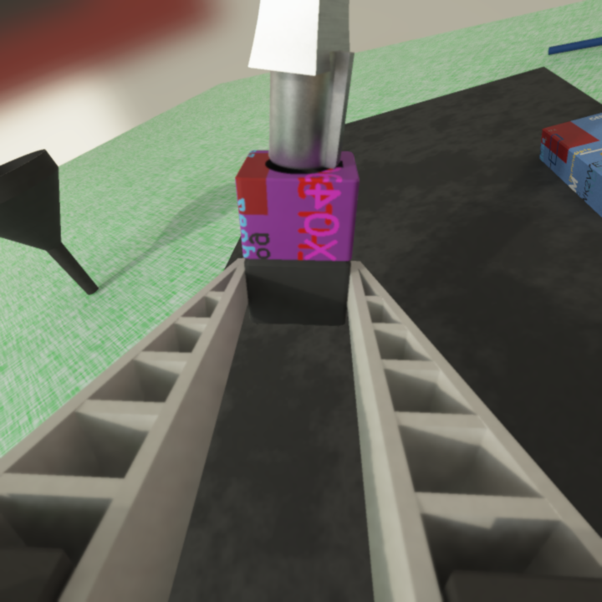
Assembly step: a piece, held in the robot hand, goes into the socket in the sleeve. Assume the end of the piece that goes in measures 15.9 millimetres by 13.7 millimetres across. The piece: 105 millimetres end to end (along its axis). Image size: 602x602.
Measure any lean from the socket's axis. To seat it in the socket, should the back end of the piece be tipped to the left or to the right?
left
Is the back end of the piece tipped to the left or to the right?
right
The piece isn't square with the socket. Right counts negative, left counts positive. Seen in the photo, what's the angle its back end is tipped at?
-4°
